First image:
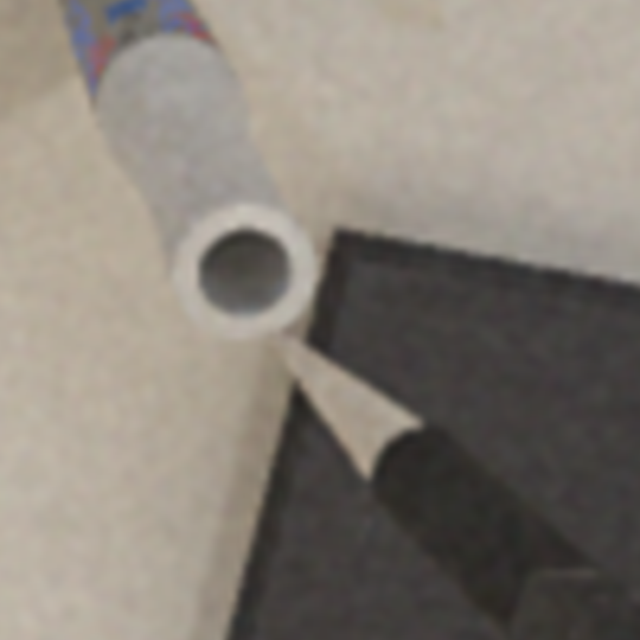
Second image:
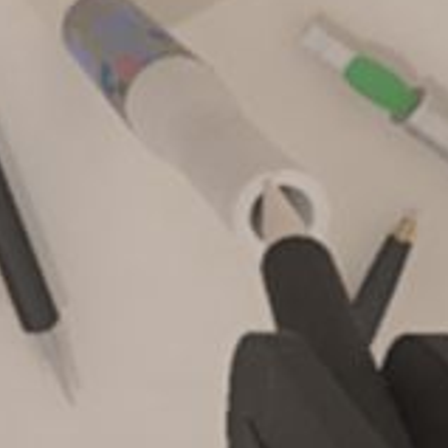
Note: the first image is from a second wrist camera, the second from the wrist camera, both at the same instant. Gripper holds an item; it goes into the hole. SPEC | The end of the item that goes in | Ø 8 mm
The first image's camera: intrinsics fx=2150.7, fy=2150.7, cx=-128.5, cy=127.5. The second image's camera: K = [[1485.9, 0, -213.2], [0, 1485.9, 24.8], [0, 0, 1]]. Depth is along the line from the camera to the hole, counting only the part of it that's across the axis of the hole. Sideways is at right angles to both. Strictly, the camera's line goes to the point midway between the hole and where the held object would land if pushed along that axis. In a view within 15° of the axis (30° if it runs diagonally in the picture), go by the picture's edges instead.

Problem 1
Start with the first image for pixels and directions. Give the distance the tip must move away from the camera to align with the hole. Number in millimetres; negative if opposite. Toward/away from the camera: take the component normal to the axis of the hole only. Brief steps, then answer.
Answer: The first image: tip at [276, 336], hole at [245, 273]
The second image: tip at [267, 181], hole at [281, 215]
Let g be the gap along the axis, d the offset away from the first image's camera, and s the offset to the right in the first image
s ≈ 0.3 mm
In the first image it looks 7.6 mm out along the axis: 0.37 g + 0.93 d = 7.6
In the second image it looks -5.2 mm out along the axis: 0.43 g - 0.85 d - 0.29 s = -5.2
Solving: g = 2.4 mm, d = 7.2 mm
Answer: -7.2

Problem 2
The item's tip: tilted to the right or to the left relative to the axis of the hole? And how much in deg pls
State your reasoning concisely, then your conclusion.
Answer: Tip at [276, 336]
50 mm back along its center line: [483, 536]
If it were straight, that would be at [374, 549]
The difference has a component of 104.9 px to the right
At about 11.84 px/mm, that's 104.9 / 11.84 = 8.9 mm
Its rear end leans asin(8.9 / 50) = 10° that way, so its tip points to the left
Answer: 10° left
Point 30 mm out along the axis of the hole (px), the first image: [293, 379]
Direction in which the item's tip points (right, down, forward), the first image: [-0.17, -0.25, 0.95]
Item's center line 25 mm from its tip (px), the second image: [286, 237]
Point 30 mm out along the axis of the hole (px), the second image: [349, 286]
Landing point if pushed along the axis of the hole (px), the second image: [263, 177]
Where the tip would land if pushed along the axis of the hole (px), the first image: [273, 328]
